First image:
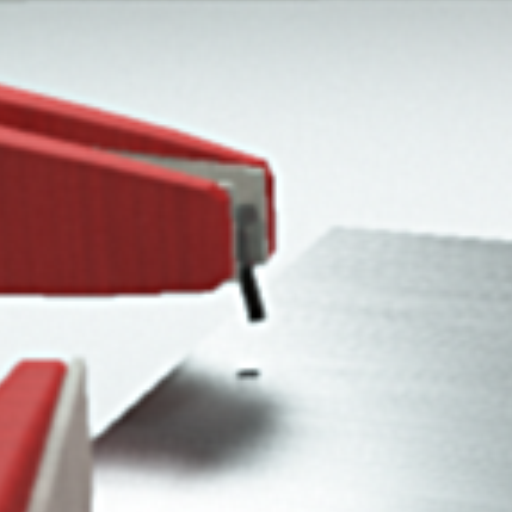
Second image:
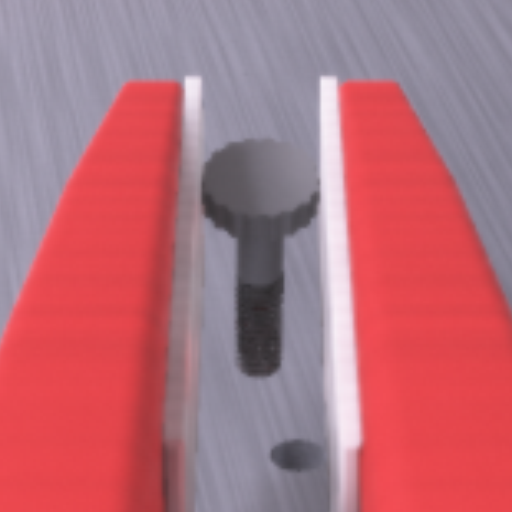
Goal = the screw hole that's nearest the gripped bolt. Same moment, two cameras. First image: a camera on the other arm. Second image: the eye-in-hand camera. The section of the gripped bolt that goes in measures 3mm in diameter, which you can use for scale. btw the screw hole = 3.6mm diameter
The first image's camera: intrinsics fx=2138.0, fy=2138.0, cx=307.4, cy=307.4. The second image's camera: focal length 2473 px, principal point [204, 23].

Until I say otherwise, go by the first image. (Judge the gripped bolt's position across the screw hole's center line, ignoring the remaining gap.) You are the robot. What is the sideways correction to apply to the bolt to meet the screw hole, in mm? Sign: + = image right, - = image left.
-1.6 mm
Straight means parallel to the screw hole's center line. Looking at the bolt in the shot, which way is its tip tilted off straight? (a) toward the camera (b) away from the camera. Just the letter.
a
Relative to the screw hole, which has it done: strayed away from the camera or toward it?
away
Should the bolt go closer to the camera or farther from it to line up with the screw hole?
Closer
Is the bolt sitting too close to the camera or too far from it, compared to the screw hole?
Too far
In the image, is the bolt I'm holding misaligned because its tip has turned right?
Yes
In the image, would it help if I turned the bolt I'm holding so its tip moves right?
No
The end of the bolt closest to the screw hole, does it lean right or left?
It leans right.
